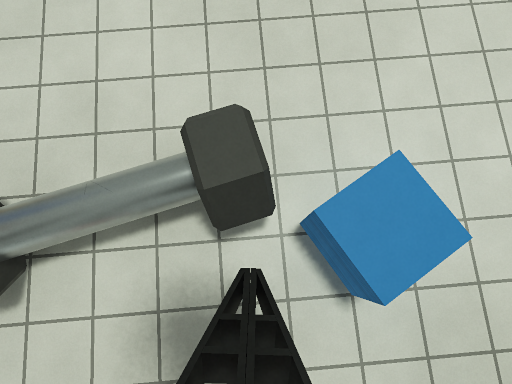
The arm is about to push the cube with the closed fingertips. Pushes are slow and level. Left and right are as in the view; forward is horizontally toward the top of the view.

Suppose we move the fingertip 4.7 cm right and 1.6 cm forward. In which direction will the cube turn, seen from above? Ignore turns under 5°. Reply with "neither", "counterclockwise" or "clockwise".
neither

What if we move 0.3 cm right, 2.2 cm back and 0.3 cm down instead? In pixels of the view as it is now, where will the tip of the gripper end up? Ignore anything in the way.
(257, 333)
